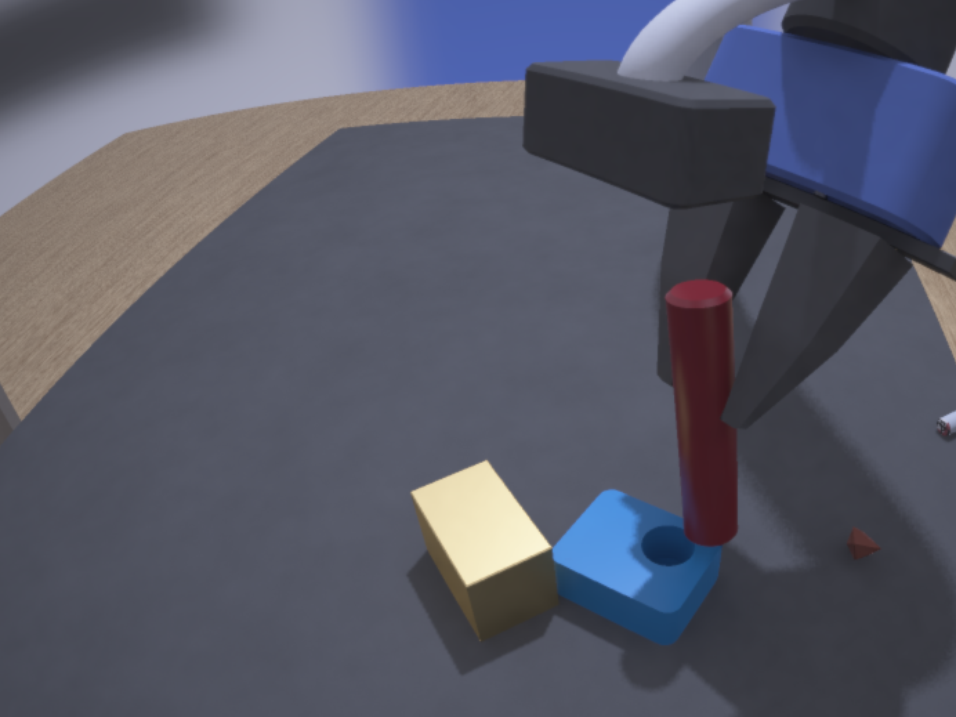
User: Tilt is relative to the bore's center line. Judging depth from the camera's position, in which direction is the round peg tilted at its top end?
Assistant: Away from the camera's position
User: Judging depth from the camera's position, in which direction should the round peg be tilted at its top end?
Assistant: Toward the camera's position
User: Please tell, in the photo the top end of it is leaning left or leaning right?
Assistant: left
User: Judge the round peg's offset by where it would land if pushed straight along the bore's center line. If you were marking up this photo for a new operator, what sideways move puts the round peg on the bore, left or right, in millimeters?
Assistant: Left, 17.6 mm
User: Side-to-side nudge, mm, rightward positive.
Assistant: -17.6 mm
